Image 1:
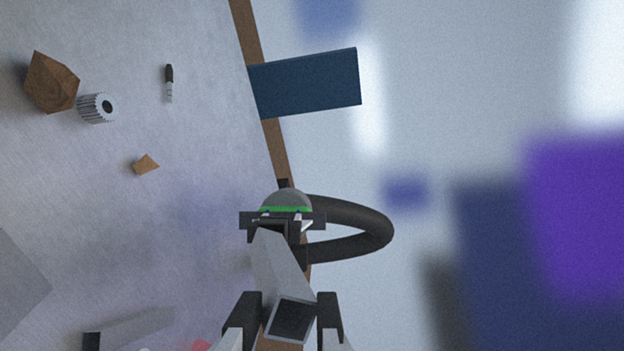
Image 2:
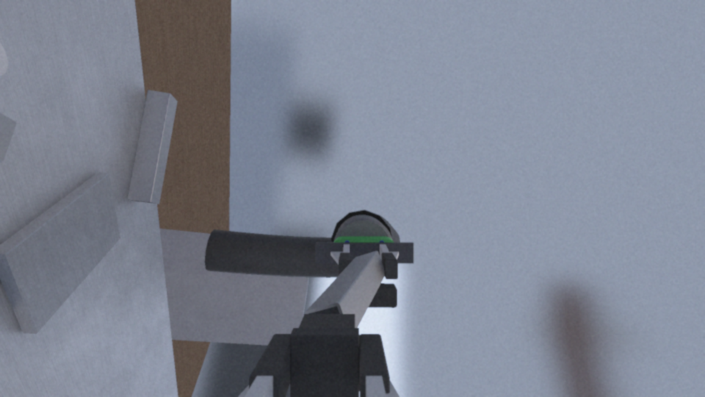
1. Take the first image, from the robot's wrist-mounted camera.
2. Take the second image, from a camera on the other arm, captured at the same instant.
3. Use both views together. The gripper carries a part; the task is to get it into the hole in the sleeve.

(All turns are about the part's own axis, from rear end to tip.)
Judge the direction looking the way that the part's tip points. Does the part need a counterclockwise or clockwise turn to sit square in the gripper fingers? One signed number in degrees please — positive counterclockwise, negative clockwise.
+21

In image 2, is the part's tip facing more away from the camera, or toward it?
toward

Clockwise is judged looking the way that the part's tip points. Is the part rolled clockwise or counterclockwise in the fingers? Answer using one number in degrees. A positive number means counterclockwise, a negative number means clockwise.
-21

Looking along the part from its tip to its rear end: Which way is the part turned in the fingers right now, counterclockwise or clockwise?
counterclockwise
